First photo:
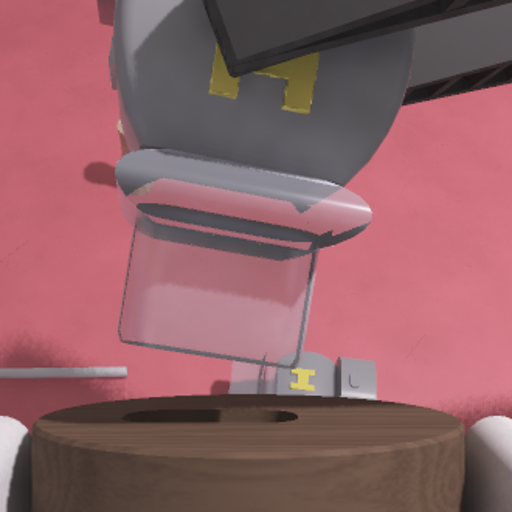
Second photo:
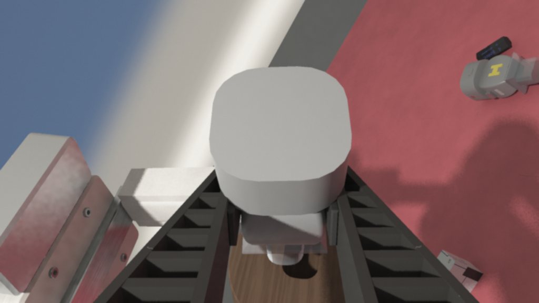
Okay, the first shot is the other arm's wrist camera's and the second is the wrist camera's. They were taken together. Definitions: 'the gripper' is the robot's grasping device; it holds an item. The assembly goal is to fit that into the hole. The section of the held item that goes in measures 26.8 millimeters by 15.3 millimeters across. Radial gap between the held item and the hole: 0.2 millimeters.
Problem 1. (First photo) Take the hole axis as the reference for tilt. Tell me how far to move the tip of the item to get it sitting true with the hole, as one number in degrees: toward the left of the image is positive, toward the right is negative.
-9°

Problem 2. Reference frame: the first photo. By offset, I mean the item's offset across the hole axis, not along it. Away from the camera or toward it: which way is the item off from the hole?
toward
